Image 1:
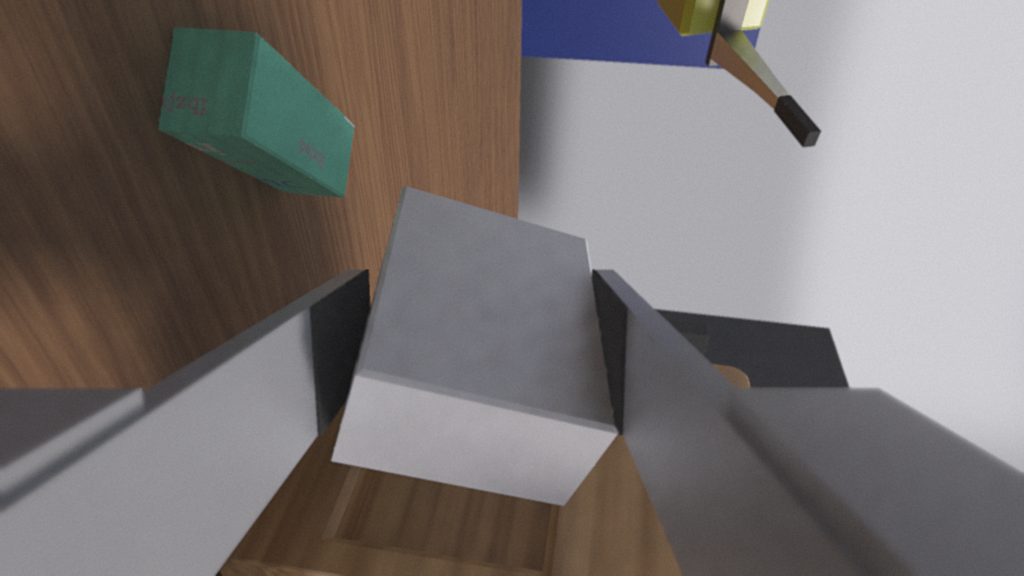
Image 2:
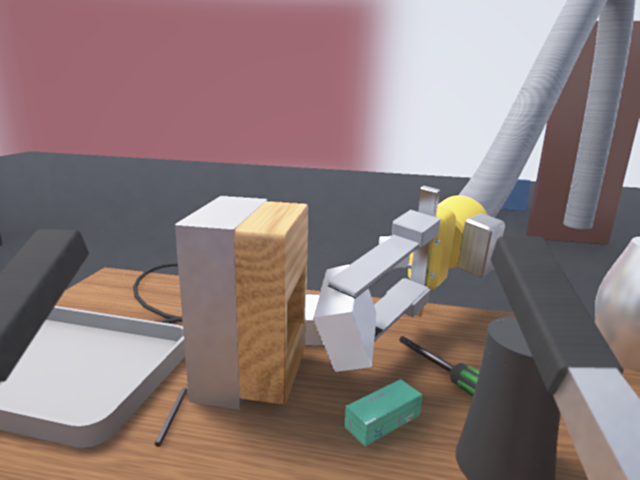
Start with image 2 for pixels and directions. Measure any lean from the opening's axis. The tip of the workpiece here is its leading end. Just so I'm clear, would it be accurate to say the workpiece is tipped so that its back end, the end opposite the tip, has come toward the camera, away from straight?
Yes
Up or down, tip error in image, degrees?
Down 14.7°
